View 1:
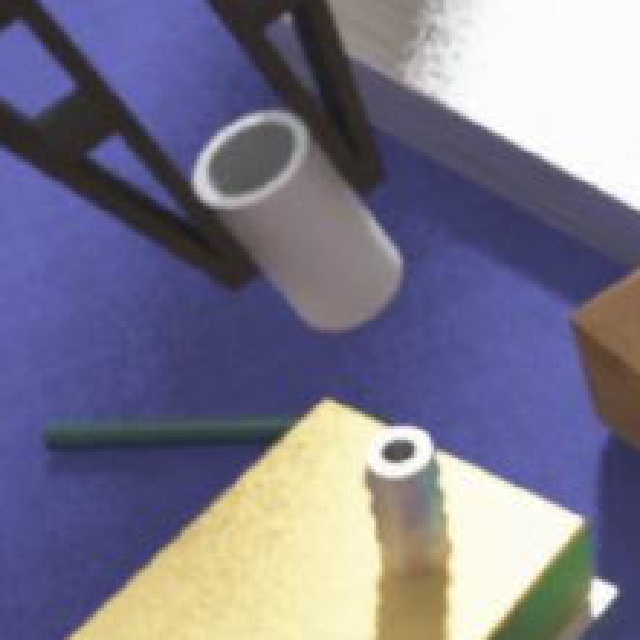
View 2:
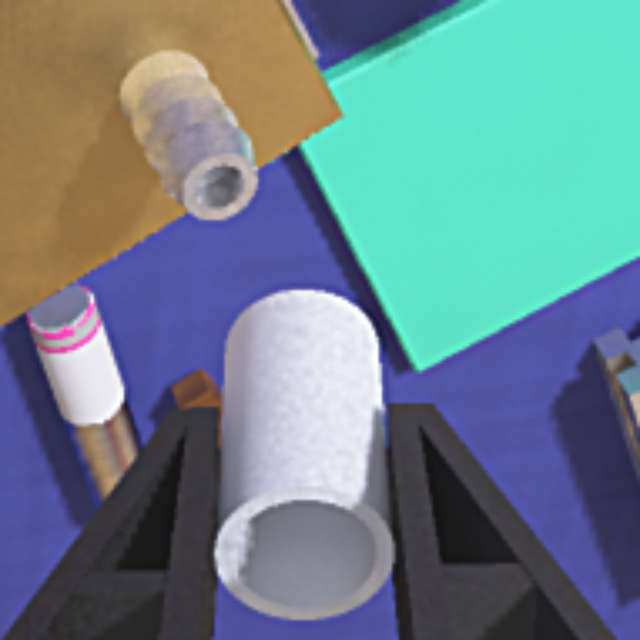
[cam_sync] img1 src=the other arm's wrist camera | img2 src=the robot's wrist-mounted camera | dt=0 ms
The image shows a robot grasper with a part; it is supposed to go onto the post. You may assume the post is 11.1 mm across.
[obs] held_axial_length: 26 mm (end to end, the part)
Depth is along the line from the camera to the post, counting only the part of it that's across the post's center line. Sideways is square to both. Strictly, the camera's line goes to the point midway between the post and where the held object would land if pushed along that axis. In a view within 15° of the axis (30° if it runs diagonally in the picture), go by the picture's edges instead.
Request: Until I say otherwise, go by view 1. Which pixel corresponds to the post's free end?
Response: (398, 451)
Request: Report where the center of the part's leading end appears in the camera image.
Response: (350, 285)
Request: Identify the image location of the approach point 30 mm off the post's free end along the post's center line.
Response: (370, 291)
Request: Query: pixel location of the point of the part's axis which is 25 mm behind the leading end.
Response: (253, 161)
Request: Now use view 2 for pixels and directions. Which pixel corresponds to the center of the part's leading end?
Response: (301, 349)
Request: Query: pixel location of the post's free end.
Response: (220, 187)
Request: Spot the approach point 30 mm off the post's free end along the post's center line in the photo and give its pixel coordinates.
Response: (317, 354)
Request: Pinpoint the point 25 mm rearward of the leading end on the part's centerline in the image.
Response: (304, 549)
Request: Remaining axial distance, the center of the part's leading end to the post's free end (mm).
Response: 31 mm
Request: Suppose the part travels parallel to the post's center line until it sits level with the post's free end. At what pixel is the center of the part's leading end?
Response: (203, 177)
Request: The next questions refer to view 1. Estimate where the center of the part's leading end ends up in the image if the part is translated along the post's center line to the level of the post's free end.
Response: (381, 449)
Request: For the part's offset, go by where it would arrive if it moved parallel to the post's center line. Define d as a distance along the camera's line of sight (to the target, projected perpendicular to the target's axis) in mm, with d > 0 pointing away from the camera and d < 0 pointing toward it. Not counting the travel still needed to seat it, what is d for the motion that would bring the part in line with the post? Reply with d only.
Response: -1
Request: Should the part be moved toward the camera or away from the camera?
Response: toward the camera
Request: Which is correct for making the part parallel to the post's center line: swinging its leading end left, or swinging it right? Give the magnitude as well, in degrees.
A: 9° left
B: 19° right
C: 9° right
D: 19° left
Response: D
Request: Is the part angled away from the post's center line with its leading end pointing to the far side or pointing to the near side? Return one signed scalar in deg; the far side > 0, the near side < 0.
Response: 6
